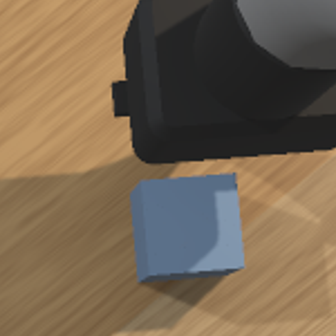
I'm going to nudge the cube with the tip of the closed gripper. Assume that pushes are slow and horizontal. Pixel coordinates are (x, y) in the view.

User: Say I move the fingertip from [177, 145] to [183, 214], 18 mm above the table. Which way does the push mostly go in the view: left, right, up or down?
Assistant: down

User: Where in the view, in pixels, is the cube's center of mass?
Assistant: [185, 229]

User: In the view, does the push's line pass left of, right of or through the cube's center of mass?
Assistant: Through it

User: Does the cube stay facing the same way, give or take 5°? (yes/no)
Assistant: yes
